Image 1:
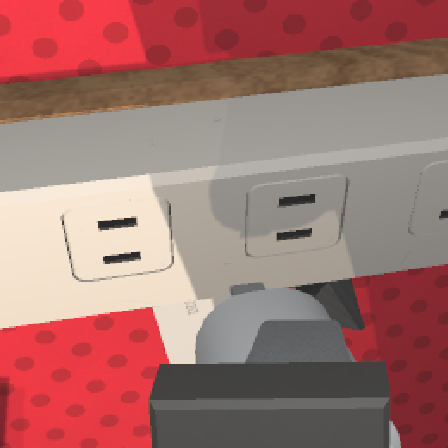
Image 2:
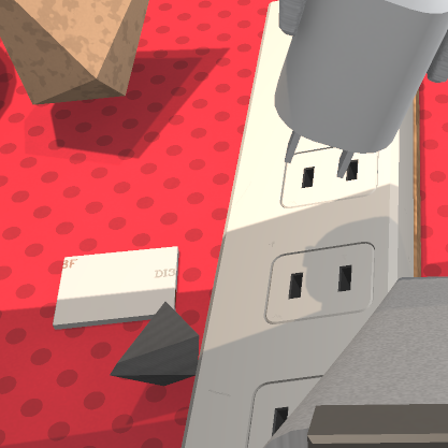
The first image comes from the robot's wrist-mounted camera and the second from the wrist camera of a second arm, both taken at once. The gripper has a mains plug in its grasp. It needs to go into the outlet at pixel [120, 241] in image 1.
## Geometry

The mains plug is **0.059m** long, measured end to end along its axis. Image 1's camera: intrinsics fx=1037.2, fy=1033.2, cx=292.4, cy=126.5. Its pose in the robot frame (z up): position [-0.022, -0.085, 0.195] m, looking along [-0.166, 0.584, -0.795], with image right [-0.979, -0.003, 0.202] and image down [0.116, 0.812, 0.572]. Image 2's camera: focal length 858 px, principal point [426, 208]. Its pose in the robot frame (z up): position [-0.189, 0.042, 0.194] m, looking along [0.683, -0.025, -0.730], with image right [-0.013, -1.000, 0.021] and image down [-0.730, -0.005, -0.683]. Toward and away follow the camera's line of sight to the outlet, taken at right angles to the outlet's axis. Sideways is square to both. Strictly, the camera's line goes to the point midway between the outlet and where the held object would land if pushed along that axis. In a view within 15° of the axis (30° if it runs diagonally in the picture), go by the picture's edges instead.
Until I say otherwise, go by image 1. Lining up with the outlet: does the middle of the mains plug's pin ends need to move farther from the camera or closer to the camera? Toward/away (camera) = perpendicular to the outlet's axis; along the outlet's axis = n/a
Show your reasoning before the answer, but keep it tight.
Image 1: tip at [247, 316], outlet at [120, 241]
Image 2: tip at [314, 161], outlet at [330, 173]
Let g be the gap along the axis, d the offset away from image 1's camera, and s the offset to the right in image 1
s ≈ 23.1 mm
In image 1 it looks 17.7 mm out along the axis: 0.82 g + 0.58 d - 0.04 s = 17.7
In image 2 it looks -2.2 mm across the axis (right is positive): -0.96 d - 0.28 s = -2.2
Solving: g = 25.9 mm, d = -4.4 mm
So: Farther
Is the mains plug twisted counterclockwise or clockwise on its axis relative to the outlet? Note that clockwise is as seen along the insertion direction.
Clockwise
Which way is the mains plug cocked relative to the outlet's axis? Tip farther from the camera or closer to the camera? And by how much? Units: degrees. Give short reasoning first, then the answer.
If it were straight, the mains plug would be seen about 60° from end-on
It's seen about 28° from end-on
Its tail end leans 60 - 28 = 32° closer to the camera, so its tip points farther from the camera
So: Farther, 32°
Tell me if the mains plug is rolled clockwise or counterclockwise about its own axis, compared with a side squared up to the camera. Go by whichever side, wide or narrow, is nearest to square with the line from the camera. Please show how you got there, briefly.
Across its tip, its midline runs from [231, 318] to [262, 314]
Square to the camera, that would run from [232, 322] to [262, 309]
So it's rolled about 18° clockwise
So: Clockwise
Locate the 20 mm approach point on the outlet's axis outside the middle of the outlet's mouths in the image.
[129, 322]
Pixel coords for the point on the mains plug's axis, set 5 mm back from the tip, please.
[251, 327]
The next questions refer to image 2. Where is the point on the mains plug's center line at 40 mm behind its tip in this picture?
[367, 33]
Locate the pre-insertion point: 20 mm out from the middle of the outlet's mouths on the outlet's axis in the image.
[307, 120]
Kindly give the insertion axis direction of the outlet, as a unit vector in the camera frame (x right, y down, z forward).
[0.21, 0.67, 0.72]
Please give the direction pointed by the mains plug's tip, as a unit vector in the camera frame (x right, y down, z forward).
[-0.36, 0.62, 0.70]
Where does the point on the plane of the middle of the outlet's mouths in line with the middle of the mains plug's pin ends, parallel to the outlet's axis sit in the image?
[345, 232]
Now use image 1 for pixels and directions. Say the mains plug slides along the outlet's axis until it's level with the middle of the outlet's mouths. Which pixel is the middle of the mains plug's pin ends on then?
[226, 211]
